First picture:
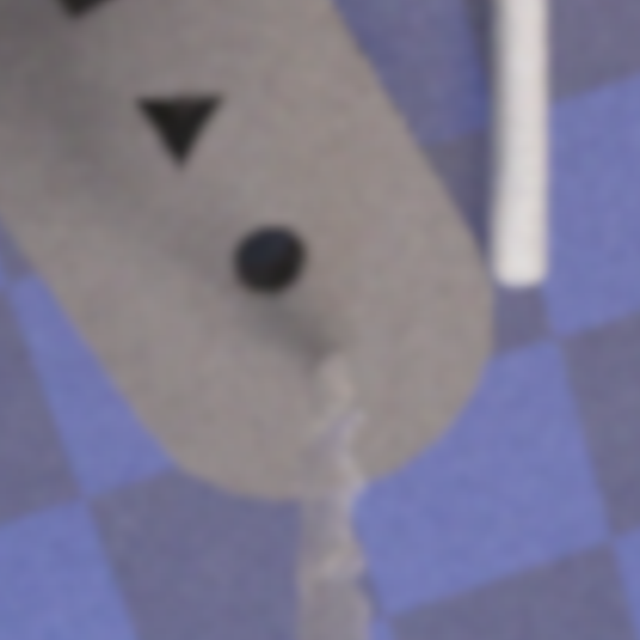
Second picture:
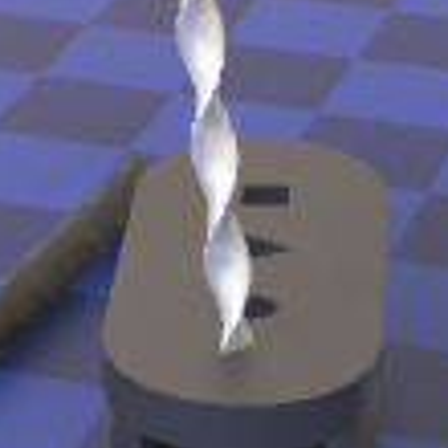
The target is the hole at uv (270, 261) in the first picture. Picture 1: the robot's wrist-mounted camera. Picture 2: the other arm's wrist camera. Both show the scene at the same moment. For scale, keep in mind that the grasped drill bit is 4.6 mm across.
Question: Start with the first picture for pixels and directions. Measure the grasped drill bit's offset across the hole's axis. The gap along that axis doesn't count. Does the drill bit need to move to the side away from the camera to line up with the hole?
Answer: No
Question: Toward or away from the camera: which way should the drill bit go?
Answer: Toward the camera
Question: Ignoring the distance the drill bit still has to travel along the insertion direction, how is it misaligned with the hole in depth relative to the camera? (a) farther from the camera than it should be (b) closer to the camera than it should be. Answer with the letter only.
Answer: a
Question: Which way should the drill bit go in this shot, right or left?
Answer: It should go left.
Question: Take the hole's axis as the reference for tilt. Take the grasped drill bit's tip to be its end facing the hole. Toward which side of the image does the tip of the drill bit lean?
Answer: Right
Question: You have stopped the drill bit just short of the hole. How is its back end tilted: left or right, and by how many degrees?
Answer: Left, 9°
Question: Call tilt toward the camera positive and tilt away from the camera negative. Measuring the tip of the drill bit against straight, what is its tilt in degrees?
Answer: -7°
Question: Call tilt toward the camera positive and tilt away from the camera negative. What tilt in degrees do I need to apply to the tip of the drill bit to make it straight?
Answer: +7°
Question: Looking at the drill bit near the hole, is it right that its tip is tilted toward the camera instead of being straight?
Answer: No
